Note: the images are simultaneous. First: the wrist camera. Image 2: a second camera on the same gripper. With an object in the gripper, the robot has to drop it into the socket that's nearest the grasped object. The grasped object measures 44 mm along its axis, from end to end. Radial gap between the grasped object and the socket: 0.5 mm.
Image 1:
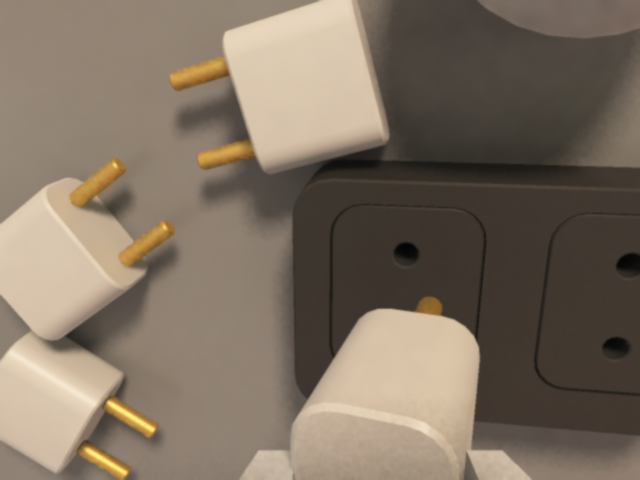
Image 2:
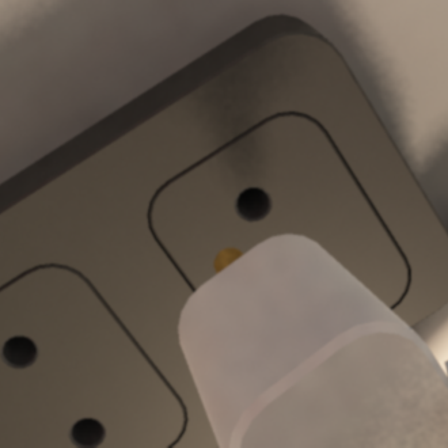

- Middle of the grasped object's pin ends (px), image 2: (265, 313)
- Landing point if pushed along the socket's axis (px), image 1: (425, 306)
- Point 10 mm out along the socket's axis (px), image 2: (291, 274)
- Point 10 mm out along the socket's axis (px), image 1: (403, 315)
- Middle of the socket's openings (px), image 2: (283, 248)
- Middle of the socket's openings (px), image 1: (403, 295)
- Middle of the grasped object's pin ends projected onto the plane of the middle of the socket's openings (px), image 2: (252, 253)

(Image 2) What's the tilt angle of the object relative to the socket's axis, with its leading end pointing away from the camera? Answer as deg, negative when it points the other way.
3

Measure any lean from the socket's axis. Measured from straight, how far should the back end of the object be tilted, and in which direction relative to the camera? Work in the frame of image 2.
3°, away from the camera

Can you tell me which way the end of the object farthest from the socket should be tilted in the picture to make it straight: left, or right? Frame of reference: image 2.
Left
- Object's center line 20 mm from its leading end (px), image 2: (309, 377)

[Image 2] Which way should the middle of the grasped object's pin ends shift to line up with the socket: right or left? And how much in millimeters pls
5.2 mm right

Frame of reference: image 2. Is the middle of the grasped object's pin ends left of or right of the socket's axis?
Left
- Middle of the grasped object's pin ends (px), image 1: (427, 353)

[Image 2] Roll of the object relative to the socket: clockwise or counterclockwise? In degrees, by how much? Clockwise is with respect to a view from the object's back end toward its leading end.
0°
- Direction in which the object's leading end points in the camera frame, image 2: [-0.28, -0.14, 0.95]

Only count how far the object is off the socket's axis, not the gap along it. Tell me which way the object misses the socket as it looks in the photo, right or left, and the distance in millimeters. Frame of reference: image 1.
Right, 4.6 millimeters

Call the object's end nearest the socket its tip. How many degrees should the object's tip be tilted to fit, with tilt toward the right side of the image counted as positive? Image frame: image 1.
-10°

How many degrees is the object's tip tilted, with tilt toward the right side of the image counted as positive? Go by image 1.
10°
